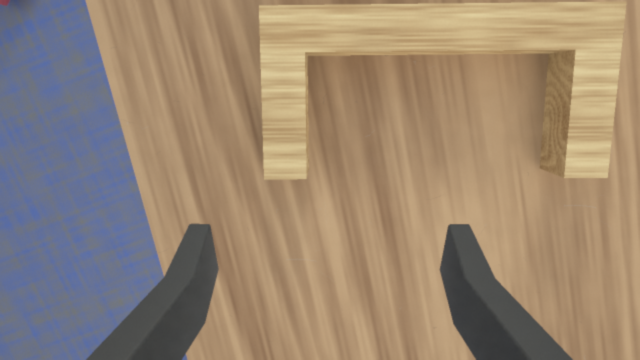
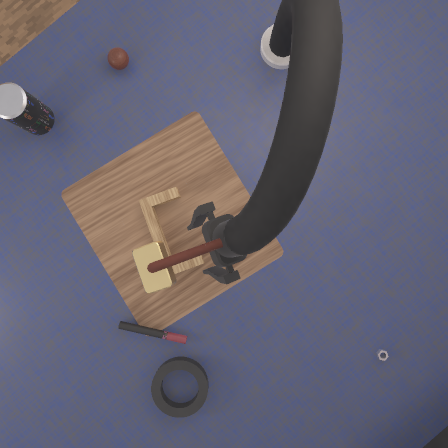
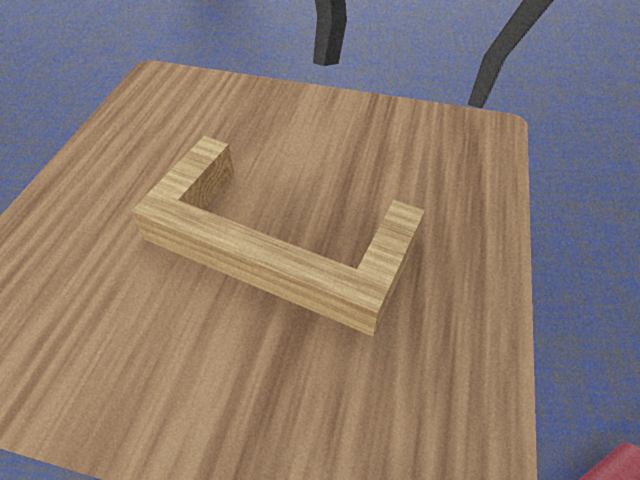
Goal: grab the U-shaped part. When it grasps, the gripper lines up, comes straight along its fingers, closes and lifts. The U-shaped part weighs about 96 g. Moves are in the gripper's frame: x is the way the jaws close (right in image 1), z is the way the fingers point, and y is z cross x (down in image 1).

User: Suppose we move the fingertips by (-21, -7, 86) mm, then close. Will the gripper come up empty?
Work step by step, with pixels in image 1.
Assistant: Open fingertips: (203, 109) and (365, 108)
Their height above the table: 28 mm
Way in: clear.
The fingers overlap it by 5 mm from their tips.
Width at the pads: 20 mm
Once gripped, the pads press on it head-on.
Weight: about 96 g
Center of mass: (432, 66)
The pads can hold that.
Answer: No.

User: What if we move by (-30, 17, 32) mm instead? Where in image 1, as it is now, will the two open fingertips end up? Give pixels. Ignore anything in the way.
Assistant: (162, 223) and (349, 224)

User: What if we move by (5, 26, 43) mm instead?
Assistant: (251, 222) and (427, 222)

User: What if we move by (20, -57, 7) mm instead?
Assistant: (262, 79) and (540, 78)
